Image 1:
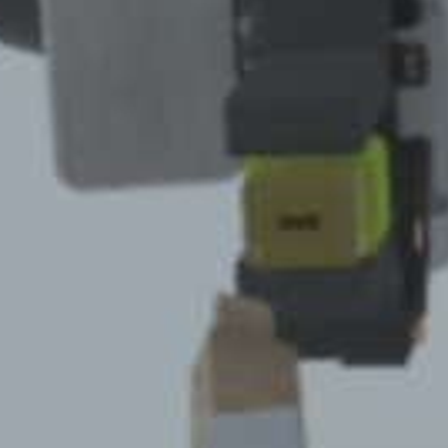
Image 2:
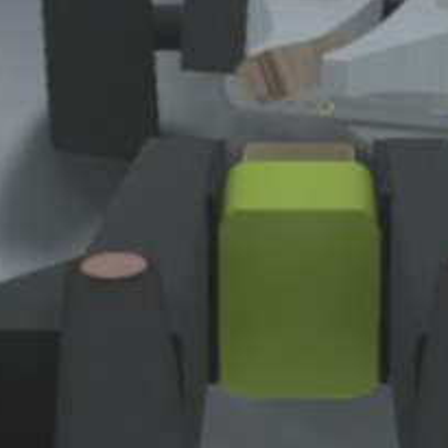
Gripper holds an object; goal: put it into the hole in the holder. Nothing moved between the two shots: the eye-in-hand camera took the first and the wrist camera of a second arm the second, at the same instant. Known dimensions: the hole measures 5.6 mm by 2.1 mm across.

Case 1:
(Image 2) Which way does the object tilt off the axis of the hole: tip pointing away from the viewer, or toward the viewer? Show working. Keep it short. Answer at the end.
Tip at (246, 82)
30 mm back along its center line: (297, 68)
If it were straight, that would be at (253, 36)
The difference has a component of 26.6 px away from the viewer
At about 5.7 px/mm, that's 26.6 / 5.7 = 4.7 mm
Its back end leans asin(4.7 / 30) = 9° that way, so its tip points toward the viewer
Final answer: toward
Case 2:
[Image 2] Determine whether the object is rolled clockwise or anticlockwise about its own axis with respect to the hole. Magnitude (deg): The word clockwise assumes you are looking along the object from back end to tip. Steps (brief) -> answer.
Across its tip, its midline runs from (240, 66) to (253, 99)
Matched to the hole, that would run from (247, 65) to (246, 100)
So it's rolled about 24° clockwise
Final answer: 24 deg clockwise
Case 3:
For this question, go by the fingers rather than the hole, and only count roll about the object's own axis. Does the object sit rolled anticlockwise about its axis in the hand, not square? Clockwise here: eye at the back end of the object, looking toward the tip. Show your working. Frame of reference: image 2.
Across its tip, its midline runs from (240, 66) to (253, 99)
Square in the fingers, that would run from (247, 65) to (245, 100)
So it's rolled about 26° clockwise
Final answer: no
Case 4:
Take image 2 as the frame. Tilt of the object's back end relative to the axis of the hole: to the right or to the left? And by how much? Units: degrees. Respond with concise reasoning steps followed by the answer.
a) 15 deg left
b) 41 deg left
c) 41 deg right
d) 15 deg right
Tip at (246, 82)
30 mm back along its center line: (297, 68)
If it were straight, that would be at (253, 36)
The difference has a component of 46.4 px to the right
At about 5.86 px/mm, that's 46.4 / 5.86 = 7.9 mm
Its back end leans asin(7.9 / 30) = 15° that way, so its tip points to the left
Final answer: d
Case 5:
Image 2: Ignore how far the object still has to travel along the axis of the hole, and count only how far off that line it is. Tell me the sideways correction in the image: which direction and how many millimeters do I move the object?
Right, 7.5 mm
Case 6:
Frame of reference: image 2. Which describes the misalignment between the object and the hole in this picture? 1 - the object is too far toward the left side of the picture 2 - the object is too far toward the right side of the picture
1
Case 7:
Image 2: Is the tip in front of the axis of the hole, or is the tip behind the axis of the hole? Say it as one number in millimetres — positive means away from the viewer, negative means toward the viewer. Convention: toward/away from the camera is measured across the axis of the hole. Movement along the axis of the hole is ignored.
5.6
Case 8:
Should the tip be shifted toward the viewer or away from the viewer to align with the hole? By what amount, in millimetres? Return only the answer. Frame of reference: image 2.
5.6 mm toward
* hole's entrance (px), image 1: (299, 223)
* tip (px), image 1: (241, 305)
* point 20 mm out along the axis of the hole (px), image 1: (275, 260)
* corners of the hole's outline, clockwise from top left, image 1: (277, 215), (320, 214), (321, 230), (278, 231)
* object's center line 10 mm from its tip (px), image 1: (244, 362)
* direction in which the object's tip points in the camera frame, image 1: [-0.01, -0.43, 0.90]
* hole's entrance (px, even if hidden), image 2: (299, 210)
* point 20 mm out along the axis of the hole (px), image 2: (299, 151)
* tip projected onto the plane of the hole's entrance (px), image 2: (224, 256)
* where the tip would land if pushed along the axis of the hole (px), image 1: (335, 161)
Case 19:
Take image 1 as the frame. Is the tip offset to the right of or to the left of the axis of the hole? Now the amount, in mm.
4.6 mm right
